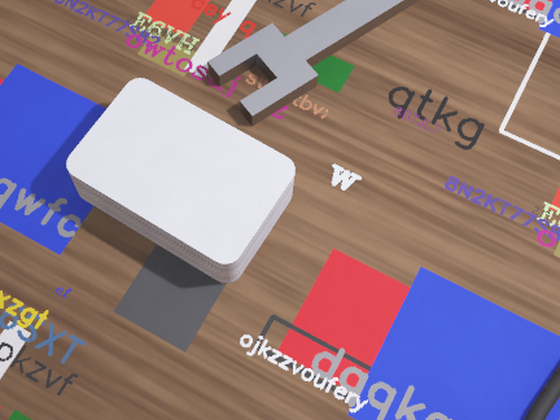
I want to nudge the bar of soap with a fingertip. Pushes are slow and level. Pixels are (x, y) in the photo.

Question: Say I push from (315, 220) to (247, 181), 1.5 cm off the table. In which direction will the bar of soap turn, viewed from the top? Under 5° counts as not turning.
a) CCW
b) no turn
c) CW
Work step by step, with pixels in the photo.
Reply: In the photo, it goes mostly left.
The center of mass is at (182, 178).
The push's line passes above the center of mass.
Pushing left, above the center of mass, turns it counterclockwise.
Answer: a
